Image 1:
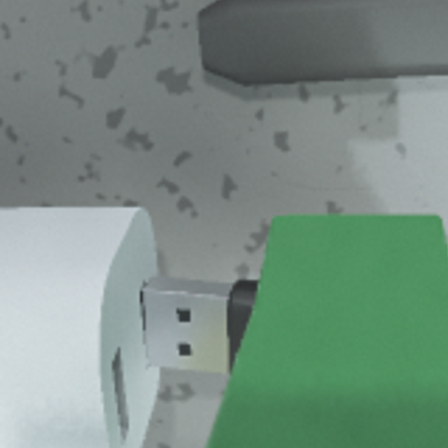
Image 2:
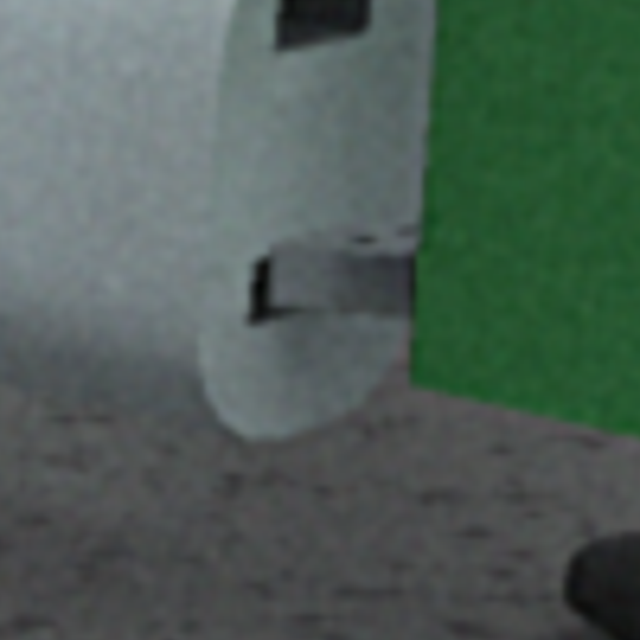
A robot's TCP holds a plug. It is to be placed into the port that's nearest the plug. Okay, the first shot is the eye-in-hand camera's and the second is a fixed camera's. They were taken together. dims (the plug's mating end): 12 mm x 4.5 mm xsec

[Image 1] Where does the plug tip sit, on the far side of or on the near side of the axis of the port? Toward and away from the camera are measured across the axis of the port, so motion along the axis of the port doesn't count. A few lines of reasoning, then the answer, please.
Image 1: tip at (148, 320), port at (146, 324)
Image 2: tip at (318, 261), port at (298, 280)
Let g be the gap along the axis, d the offset away from image 1's camera, and s the offset downward in image 1
s ≈ -0.6 mm
In image 1 it looks 0.3 mm out along the axis: 0.98 g + 0.2 d = 0.3
In image 2 it looks -1.6 mm across the axis (down is positive): 0.97 d - 0.24 s = -1.6
Solving: g = 0.7 mm, d = -1.8 mm
Answer: near side
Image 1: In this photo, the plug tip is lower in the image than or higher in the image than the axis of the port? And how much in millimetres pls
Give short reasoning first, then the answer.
Tip at (148, 320), port at (146, 324)
Gap along the axis ≈ 0.6 mm
Pushed straight in, it lands at (144, 320)
Its miss has a component of 4.0 px toward the top of the picture
Scale that way ≈ 7.17 px/mm
Offset = 4.0 / 7.17 = 0.6 mm
Answer: 0.6 mm higher
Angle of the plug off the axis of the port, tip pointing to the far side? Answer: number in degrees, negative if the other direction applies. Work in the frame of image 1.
4
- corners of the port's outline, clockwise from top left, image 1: (145, 277), (153, 354), (147, 371), (139, 293)
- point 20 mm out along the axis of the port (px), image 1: (288, 325)
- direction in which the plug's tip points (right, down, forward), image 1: [-0.99, -0.09, 0.09]
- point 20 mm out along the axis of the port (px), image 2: (547, 333)
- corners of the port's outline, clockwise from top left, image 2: (253, 259), (349, 234), (343, 301), (246, 327)
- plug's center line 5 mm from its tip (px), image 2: (378, 267)
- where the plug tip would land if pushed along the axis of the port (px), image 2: (310, 260)
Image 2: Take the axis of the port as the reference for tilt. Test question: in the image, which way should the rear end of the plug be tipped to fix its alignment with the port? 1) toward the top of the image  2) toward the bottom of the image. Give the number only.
2
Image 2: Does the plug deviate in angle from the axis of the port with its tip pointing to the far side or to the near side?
far side
